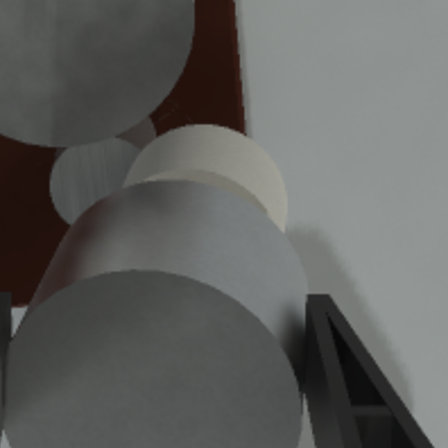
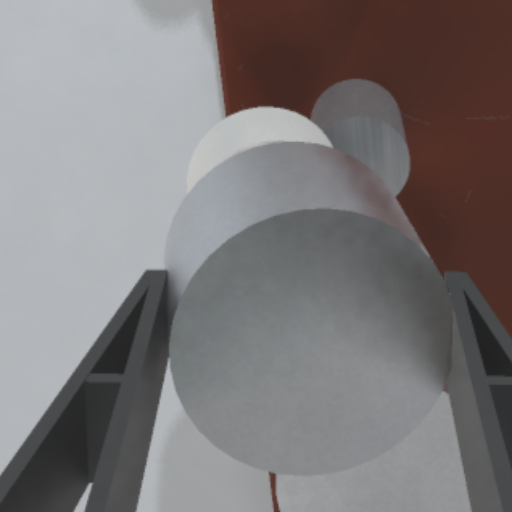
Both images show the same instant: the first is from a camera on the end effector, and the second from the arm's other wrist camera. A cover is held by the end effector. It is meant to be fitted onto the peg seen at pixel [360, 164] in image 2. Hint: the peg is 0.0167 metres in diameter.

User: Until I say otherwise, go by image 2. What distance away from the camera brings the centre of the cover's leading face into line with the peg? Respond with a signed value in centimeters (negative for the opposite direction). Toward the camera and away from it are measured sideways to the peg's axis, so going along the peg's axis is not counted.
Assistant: -0.02
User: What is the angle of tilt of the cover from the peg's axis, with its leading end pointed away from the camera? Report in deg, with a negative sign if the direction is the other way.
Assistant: 2
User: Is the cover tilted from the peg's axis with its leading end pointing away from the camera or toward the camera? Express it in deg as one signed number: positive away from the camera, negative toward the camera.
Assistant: 2
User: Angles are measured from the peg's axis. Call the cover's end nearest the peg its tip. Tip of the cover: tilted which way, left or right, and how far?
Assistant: 8° to the left
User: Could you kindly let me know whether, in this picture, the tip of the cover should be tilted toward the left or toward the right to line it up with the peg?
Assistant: The tip should be tilted toward the right.
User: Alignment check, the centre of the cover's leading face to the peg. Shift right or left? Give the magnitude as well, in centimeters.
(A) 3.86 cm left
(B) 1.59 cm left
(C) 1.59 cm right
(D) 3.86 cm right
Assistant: C
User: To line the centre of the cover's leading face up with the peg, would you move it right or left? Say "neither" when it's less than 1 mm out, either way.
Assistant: right
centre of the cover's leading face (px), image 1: [205, 201]
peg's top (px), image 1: [102, 186]
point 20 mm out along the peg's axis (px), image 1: [97, 234]
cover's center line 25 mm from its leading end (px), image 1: [186, 271]
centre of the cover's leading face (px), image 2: [263, 180]
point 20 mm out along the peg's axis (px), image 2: [365, 208]
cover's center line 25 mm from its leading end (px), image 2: [281, 236]
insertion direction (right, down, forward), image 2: [-0.01, -0.26, 0.96]
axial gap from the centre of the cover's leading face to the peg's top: 0.71 cm
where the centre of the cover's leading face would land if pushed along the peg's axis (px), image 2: [265, 165]
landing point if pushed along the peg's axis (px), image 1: [204, 185]
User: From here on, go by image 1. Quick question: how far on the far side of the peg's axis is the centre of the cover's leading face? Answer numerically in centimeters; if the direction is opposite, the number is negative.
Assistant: -0.06
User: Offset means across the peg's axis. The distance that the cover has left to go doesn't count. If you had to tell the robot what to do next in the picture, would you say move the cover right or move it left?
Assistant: I'd say move it left.
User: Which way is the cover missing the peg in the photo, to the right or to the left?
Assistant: It's missing it to the right.
